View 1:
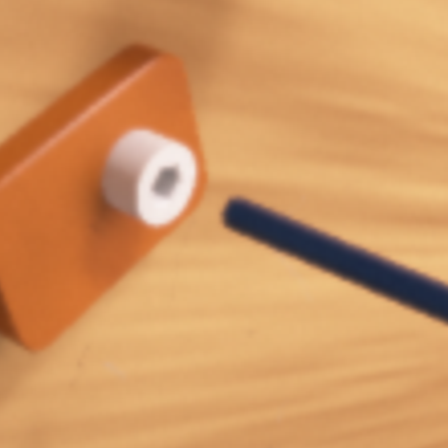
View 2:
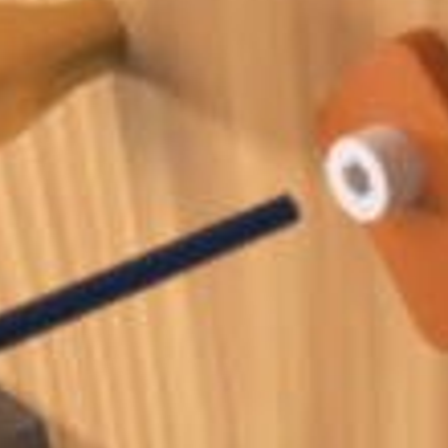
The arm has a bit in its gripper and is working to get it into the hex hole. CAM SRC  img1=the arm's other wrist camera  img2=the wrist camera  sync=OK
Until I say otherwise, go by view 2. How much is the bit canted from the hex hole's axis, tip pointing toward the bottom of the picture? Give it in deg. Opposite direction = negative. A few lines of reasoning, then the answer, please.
Tip at (291, 208)
30 mm back along its center line: (12, 327)
If it were straight, that would be at (13, 328)
The difference has a component of 0.7 px toward the top of the picture
At about 12.35 px/mm, that's 0.7 / 12.35 = 0.1 mm
Its tail end leans asin(0.1 / 30) = 0° that way
Final answer: 0
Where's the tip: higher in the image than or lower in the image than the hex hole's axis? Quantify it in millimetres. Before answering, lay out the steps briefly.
Tip at (291, 208), hex hole at (356, 180)
Gap along the axis ≈ 8.3 mm
Pushed straight in, it lands at (355, 180)
Its miss has a component of 0.7 px toward the top of the picture
Scale that way ≈ 10.77 px/mm
Offset = 0.7 / 10.77 = 0.1 mm
Final answer: 0.1 mm higher
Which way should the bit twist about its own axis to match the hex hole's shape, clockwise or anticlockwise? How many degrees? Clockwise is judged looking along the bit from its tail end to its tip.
Can't tell exactly from this view: somewhere between 5° clockwise and 28° anticlockwise. I'd look again from closer, or from another side.
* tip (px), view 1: (230, 211)
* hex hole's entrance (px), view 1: (166, 185)
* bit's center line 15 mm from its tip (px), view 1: (359, 266)
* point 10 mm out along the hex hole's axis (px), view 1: (243, 219)
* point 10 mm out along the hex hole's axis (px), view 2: (278, 214)
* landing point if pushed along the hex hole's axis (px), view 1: (167, 183)
